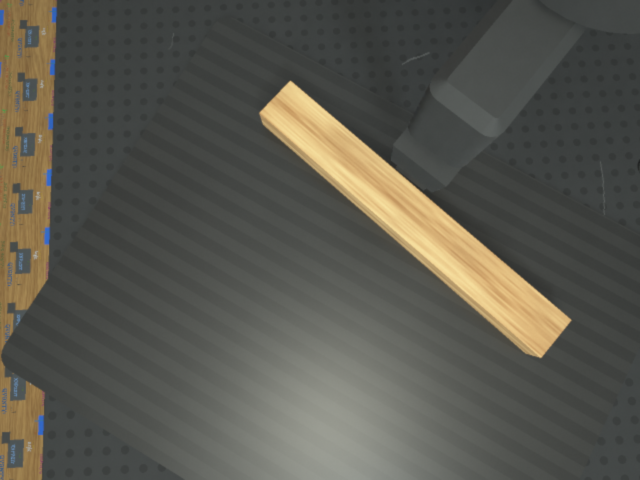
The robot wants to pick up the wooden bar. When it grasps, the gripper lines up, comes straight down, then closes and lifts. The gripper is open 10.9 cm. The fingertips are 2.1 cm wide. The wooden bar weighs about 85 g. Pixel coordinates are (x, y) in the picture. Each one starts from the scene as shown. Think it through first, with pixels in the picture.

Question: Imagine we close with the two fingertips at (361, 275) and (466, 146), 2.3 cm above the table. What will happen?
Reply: Way in: clear.
Between the pads: nothing. They close 0.4 cm short of it.
Answer: The fingers miss it, and close on air.

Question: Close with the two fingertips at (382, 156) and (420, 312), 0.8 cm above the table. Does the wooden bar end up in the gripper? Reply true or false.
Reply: Way in: a finger hits the wooden bar at (367, 146).
Answer: false

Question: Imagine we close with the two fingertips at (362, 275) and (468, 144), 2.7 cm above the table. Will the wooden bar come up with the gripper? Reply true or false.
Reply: Way in: clear.
Between the pads: nothing. They close 0.8 cm short of it.
Answer: false

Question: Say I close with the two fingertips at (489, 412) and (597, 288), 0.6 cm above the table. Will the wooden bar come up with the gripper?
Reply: Way in: clear.
The fingers overlap it by 1.3 cm from their tips.
Width at the pads: 3.0 cm
Once gripped, the pads press on it head-on.
Weight: about 85 g
Center of mass: (407, 215), 11.8 cm horizontally from the middle of where it's gripped
The pads can hold that.
Answer: Yes

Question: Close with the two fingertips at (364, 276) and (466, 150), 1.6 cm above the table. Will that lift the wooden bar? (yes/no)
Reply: Way in: clear.
The fingers overlap it by 0.3 cm from their tips.
Width at the pads: 3.1 cm
Once gripped, the pads press on it head-on.
Weight: about 85 g
Center of mass: (407, 215), 0.3 cm horizontally from the middle of where it's gripped
The pads can hold that.
Answer: yes

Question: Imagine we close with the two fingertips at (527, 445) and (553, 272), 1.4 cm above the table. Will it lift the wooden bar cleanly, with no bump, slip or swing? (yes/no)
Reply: Way in: clear.
The fingers overlap it by 0.5 cm from their tips.
They meet a corner or a slope.
That's too steep for friction to hold.
Answer: no

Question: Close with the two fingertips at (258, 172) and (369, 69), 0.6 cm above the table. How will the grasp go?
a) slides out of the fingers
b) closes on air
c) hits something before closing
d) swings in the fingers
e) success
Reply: Way in: clear.
The fingers overlap it by 1.3 cm from their tips.
Width at the pads: 3.1 cm
Once gripped, the pads press on it head-on.
Weight: about 85 g
Center of mass: (407, 215), 9.3 cm horizontally from the middle of where it's gripped
The pads can hold that.
Answer: e

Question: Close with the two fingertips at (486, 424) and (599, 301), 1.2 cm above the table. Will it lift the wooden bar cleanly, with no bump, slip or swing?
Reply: Way in: clear.
The fingers overlap it by 0.7 cm from their tips.
Width at the pads: 3.1 cm
Once gripped, the pads press on it head-on.
Weight: about 85 g
Center of mass: (407, 215), 11.9 cm horizontally from the middle of where it's gripped
The pads can hold that.
Answer: Yes
